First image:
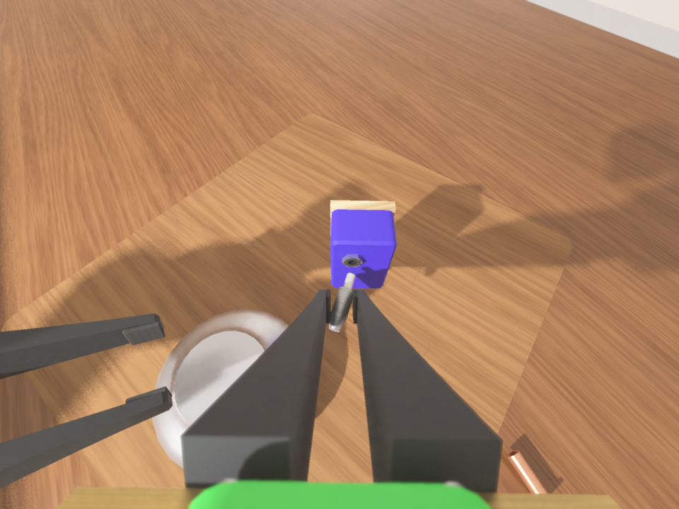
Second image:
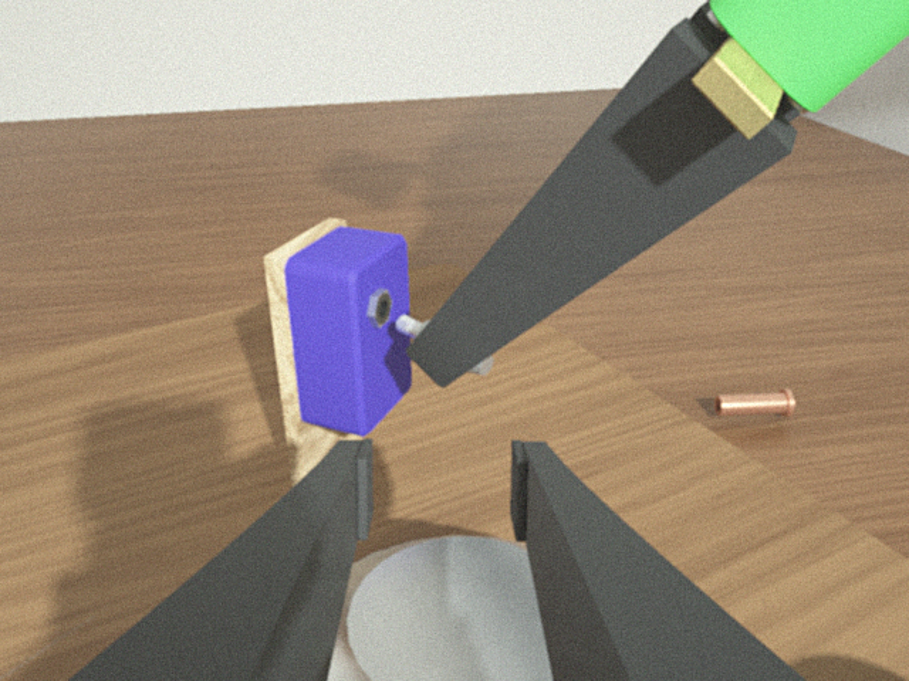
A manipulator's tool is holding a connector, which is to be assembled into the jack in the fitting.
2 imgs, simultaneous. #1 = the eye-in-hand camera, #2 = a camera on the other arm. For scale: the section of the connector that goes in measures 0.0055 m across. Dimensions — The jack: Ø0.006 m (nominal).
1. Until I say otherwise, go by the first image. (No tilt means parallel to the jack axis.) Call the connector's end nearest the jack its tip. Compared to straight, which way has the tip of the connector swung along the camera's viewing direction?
Toward the camera

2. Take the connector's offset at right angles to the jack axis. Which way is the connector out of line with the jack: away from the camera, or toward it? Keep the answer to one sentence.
It is out of line away from the camera.

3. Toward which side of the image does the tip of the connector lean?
Right

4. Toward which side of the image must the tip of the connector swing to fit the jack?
Left
